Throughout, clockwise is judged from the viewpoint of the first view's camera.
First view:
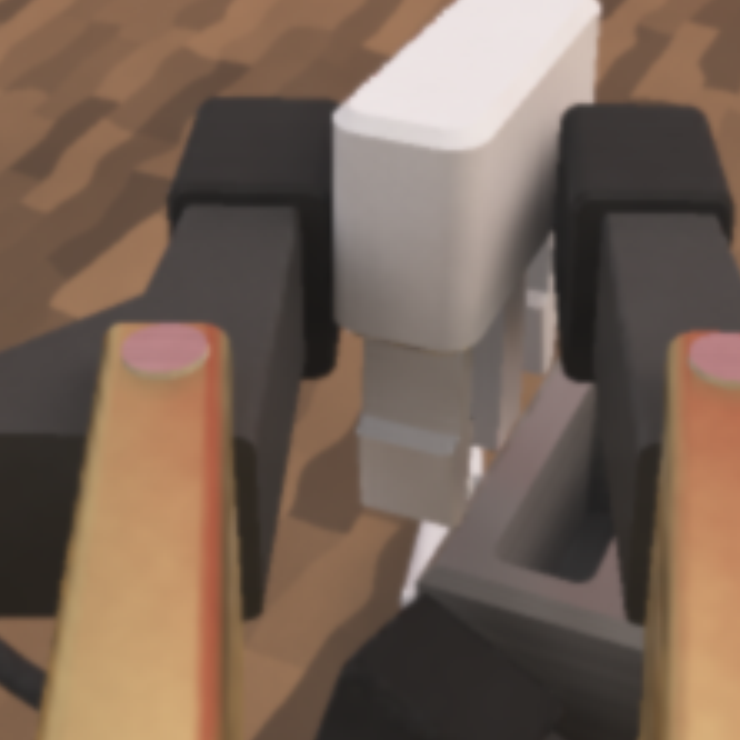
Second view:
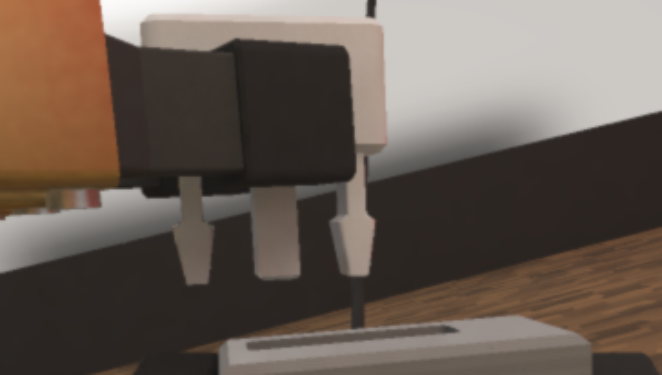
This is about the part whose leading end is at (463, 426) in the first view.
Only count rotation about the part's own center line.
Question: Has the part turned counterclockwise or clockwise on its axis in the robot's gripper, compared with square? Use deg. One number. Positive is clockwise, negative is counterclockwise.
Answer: 20
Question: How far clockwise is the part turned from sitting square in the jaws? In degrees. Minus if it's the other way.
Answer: 20
